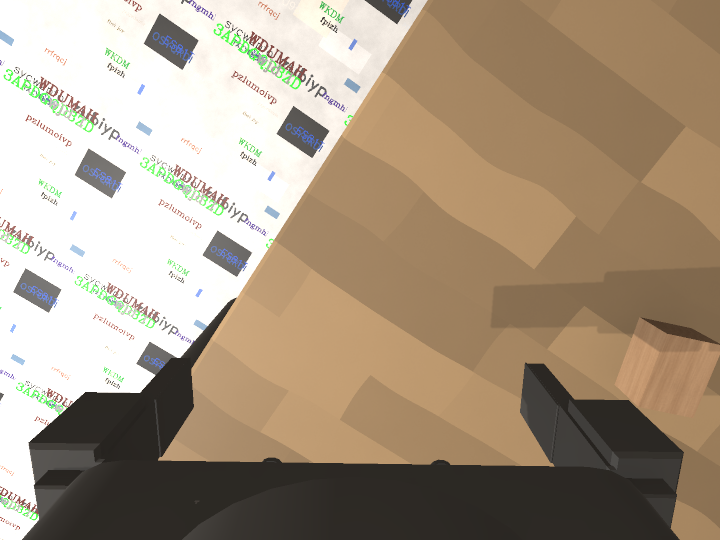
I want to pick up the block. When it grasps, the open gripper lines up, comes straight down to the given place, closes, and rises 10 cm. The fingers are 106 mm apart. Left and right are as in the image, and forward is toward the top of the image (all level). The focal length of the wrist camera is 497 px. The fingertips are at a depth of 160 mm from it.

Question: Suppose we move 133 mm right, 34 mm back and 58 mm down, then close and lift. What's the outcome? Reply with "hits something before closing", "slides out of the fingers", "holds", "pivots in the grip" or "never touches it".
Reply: holds

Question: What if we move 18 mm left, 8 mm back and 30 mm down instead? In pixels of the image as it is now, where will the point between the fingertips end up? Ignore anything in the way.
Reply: [312, 369]

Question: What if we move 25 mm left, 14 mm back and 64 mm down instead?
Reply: [303, 348]

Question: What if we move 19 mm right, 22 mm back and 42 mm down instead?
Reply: [405, 386]

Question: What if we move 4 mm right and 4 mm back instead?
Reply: [370, 395]

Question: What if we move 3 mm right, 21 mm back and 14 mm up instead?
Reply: [367, 470]

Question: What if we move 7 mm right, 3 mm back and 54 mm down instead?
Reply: [374, 332]
